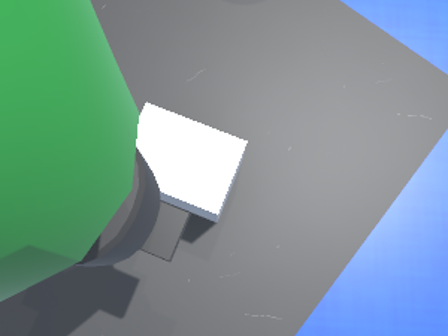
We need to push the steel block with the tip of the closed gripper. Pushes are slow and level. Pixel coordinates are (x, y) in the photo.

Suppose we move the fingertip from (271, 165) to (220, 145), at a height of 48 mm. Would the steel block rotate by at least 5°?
Yes.

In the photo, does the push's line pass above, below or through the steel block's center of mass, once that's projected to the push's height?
Above it

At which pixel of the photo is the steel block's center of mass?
(183, 166)

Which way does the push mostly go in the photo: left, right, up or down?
left
